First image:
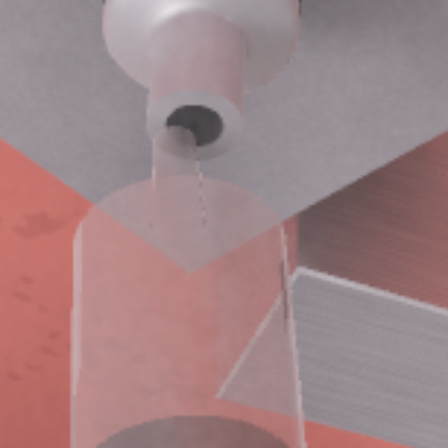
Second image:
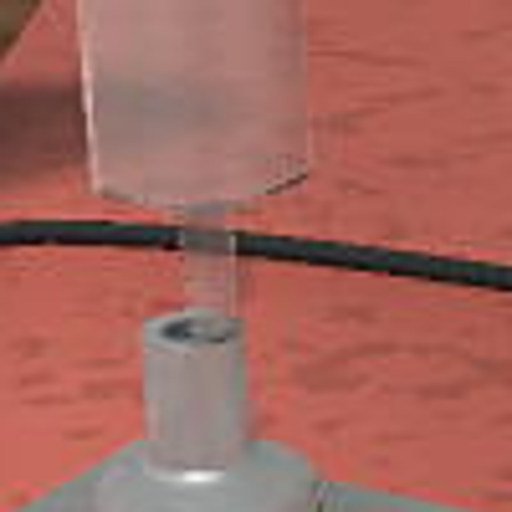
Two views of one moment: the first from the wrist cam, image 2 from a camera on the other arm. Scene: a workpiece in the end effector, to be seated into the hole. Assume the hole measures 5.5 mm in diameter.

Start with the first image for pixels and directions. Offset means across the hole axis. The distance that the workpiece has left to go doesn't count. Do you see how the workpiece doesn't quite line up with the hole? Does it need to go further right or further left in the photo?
It needs to go further right.
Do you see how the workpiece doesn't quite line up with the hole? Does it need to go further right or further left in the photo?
It needs to go further right.
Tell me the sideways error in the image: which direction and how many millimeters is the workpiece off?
Left, 1.8 mm
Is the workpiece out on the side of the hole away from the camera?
Yes
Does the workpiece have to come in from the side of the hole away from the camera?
Yes
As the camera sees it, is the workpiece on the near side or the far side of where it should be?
the far side
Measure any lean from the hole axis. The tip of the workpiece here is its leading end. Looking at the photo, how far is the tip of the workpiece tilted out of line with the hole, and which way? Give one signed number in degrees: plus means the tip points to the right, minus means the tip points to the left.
-5°
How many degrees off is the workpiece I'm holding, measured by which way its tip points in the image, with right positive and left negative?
-5°
